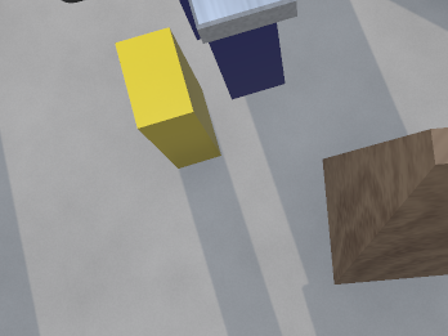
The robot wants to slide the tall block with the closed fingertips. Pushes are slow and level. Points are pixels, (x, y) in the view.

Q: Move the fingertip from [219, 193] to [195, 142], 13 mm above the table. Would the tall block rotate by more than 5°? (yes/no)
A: no
